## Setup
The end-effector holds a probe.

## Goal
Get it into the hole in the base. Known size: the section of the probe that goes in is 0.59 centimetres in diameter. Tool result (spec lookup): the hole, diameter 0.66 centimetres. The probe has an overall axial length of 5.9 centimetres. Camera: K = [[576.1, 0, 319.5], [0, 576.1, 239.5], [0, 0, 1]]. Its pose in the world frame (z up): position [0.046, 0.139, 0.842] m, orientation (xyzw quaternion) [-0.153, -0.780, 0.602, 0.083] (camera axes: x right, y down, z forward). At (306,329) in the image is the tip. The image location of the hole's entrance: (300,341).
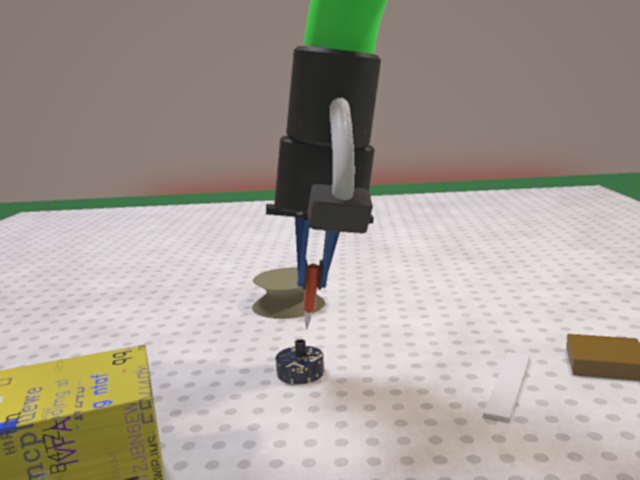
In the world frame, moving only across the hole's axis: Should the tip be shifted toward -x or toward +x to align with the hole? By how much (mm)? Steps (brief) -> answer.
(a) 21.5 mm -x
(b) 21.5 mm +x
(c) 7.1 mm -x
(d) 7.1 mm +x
Move to the right ≈ -6.2 mm, along [-0.96, 0.29, 0.00]
Move further from the camera ≈ -4.1 mm, along [-0.29, -0.96, 0.00]
x: -6.2 × -0.96 + -4.1 × -0.29 = 7.1 mm
So: d
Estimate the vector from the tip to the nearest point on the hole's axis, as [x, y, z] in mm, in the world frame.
[7.1, 2.2, 0.0]
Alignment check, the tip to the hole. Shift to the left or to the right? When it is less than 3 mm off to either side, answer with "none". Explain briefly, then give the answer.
Tip at (306,329), hole at (300,341)
Gap along the axis ≈ 8.3 mm
Pushed straight in, it lands at (307,338)
Its miss has a component of 7.3 px to the right
Scale that way ≈ 1.18 px/mm
Offset = 7.3 / 1.18 = 6.2 mm
So: left
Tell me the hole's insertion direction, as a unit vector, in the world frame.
[0.00, 0.00, -1.00]
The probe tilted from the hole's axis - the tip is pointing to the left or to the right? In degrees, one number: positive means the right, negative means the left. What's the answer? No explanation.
-9
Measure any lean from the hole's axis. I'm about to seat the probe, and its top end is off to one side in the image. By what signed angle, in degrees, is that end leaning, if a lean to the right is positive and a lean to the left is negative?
9°
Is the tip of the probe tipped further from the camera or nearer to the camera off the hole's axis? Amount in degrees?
further, 2 degrees
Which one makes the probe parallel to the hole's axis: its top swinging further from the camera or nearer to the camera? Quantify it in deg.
further, 2 degrees
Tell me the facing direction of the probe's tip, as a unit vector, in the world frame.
[0.15, -0.07, -0.99]
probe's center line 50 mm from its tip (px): (312,274)
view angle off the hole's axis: 65 degrees
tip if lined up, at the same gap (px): (299,332)
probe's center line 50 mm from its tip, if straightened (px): (302,273)
